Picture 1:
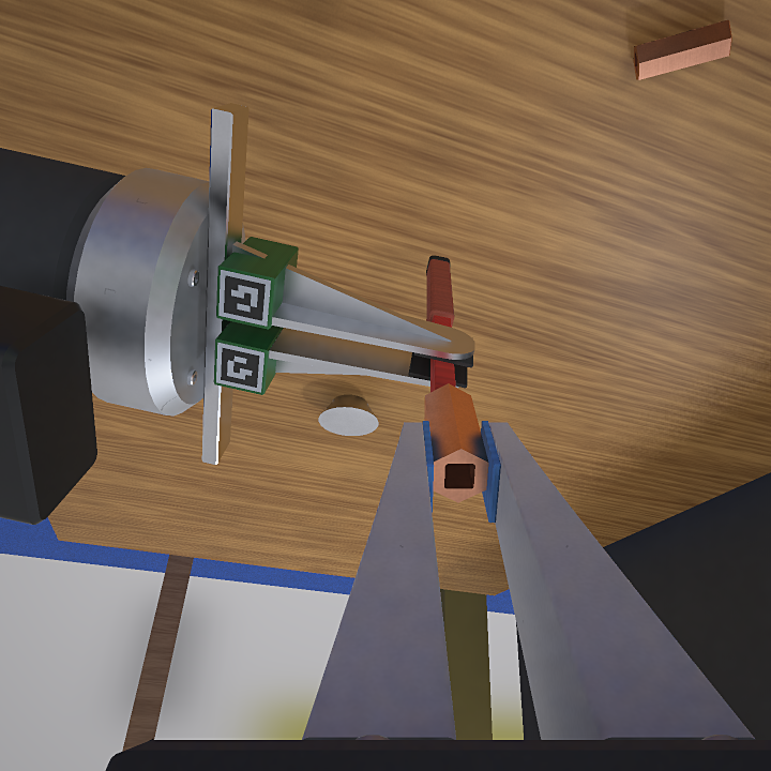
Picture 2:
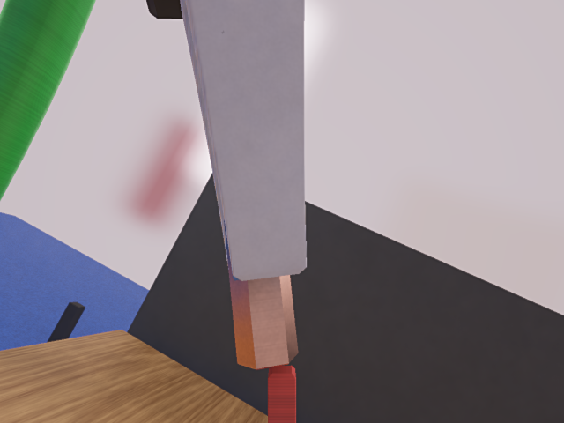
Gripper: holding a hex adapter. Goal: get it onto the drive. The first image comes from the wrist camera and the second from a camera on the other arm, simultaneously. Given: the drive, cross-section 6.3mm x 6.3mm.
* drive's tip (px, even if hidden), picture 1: [443, 411]
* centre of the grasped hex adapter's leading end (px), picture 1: [447, 406]
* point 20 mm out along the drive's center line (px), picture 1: [445, 455]
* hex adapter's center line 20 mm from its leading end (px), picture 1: [454, 444]
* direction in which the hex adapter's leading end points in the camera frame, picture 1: [0.00, -0.43, 0.90]
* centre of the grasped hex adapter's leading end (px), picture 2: [268, 359]
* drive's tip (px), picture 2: [281, 369]
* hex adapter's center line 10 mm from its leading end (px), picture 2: [264, 316]
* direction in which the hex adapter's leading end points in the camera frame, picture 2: [0.11, 0.99, -0.09]
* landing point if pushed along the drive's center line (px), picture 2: [268, 369]
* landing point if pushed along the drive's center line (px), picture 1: [447, 402]
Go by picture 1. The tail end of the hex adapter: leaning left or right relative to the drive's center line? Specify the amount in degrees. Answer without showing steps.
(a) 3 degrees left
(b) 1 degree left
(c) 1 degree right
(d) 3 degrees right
d
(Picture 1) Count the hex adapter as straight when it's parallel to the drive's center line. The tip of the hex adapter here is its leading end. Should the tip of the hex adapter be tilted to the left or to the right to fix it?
The tip should be tilted to the right.
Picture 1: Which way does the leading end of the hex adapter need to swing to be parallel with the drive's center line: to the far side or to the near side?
near side
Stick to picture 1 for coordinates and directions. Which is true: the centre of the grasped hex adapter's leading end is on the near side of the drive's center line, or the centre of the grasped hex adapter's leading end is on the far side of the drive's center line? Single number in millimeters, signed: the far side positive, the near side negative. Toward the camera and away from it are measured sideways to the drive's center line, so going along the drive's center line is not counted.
-3.0
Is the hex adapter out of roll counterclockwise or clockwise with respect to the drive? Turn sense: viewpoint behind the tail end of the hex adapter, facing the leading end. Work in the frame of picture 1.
counterclockwise
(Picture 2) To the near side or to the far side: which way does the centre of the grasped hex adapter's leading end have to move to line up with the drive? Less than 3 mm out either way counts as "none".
none
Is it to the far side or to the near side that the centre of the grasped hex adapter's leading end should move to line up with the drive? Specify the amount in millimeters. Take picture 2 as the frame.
near side, 0.2 mm
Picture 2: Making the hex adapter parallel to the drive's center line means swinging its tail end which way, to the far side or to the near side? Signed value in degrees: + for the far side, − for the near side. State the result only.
-2
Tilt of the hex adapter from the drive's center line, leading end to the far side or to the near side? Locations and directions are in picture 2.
near side
